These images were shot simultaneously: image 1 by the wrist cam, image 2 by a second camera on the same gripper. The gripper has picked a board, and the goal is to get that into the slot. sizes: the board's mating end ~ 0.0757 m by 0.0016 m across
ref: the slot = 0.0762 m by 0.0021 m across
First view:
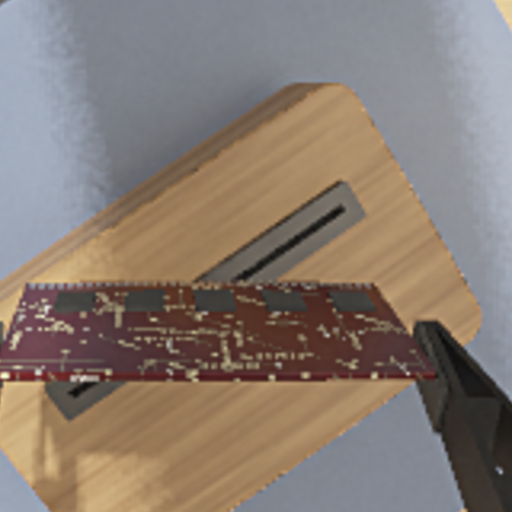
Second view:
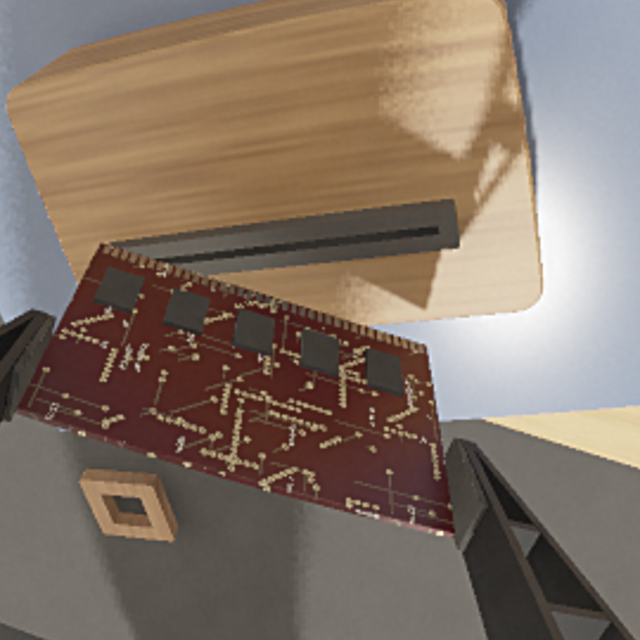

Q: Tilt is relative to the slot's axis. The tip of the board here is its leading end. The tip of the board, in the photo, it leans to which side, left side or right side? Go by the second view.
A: left
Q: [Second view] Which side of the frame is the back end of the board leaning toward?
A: Right
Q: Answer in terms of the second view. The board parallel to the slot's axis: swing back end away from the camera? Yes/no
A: Yes
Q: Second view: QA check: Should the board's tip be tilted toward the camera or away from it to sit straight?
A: The tip should be tilted 6° toward the camera.
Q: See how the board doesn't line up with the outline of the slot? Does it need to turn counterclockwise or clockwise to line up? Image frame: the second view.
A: counterclockwise
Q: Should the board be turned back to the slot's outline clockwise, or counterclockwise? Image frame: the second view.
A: counterclockwise
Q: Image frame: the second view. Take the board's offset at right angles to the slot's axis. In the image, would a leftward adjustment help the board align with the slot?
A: Yes
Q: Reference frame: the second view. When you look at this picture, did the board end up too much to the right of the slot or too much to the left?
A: right
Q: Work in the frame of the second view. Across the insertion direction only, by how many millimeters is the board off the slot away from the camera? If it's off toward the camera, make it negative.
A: +5.3 mm
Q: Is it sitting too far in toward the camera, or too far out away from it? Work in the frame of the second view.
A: Too far out away from it
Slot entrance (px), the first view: x=208, y=301
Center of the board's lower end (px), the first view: x=201, y=285
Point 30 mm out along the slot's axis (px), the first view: x=238, y=328
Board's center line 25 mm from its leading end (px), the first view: x=207, y=320
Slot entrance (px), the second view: x=269, y=249
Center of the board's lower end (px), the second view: x=266, y=297
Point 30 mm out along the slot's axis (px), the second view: x=232, y=327
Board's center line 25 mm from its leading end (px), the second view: x=257, y=366
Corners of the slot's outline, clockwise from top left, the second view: x=124, y=262, x=432, y=226, x=434, y=235, x=127, y=270
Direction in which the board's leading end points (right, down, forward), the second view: [0.10, -0.50, 0.86]
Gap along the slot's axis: 9.7 mm
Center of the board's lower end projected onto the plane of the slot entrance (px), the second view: x=276, y=274
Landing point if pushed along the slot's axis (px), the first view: x=192, y=277
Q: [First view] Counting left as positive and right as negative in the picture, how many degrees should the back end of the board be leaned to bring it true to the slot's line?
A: -9°
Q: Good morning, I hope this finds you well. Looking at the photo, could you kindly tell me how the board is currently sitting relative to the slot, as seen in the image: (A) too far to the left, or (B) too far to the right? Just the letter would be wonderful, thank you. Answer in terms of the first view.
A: A
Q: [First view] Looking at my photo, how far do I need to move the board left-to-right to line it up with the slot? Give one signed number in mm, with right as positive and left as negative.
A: +3.6 mm
